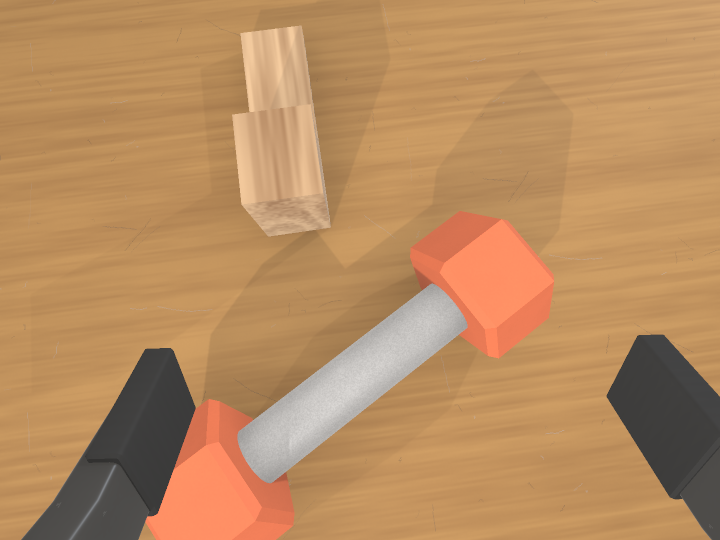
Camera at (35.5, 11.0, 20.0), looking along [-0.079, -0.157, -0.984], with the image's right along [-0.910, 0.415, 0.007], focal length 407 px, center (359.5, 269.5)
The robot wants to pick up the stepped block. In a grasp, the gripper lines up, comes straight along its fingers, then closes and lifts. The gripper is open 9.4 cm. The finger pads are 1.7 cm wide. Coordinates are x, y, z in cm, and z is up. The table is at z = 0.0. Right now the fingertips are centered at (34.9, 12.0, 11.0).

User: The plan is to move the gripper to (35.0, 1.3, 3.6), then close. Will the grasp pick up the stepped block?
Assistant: Yes.

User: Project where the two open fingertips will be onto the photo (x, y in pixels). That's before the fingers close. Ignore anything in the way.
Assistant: (168, 134) and (384, 130)

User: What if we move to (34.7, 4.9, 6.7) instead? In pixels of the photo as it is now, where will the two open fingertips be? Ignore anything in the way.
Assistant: (171, 174) and (441, 168)

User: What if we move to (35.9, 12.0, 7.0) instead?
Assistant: (208, 381) and (511, 373)
